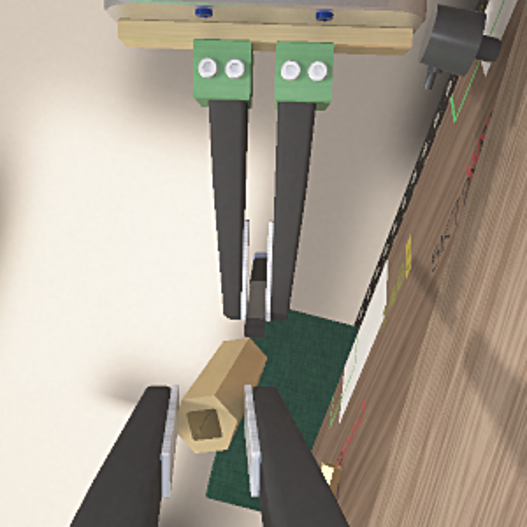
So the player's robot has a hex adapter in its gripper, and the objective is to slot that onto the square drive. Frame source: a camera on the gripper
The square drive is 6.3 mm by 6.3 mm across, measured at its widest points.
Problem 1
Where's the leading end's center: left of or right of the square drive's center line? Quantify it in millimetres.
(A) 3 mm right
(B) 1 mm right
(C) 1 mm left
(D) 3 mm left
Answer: D
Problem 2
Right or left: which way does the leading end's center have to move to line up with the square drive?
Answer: Right
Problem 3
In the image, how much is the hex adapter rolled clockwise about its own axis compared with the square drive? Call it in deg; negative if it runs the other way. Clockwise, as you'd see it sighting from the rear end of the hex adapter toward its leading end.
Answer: -13
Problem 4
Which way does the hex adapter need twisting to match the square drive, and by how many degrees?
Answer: Clockwise, 13°
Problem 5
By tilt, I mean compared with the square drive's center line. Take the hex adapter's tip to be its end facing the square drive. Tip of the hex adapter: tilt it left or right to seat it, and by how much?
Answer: Left by 8°
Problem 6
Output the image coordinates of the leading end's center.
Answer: [241, 360]
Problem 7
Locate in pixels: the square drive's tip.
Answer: [254, 328]
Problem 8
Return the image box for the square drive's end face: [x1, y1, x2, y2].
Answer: [244, 317, 265, 338]
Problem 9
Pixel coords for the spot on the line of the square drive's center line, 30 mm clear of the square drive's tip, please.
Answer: [250, 362]
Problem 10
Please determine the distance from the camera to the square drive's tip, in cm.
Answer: 20.4 cm
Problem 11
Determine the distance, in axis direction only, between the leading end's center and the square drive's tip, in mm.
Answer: 29
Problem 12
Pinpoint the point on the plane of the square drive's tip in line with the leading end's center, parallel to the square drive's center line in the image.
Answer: [246, 327]
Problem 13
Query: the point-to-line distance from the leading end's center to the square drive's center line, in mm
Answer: 3
